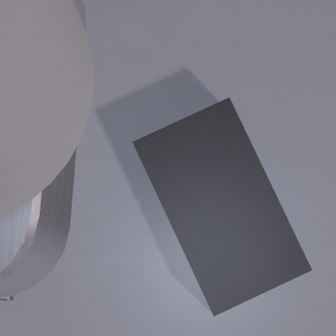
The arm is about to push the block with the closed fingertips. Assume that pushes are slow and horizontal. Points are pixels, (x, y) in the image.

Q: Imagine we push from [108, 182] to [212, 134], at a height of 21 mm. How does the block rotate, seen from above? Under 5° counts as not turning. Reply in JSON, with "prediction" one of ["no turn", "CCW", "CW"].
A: {"prediction": "CW"}
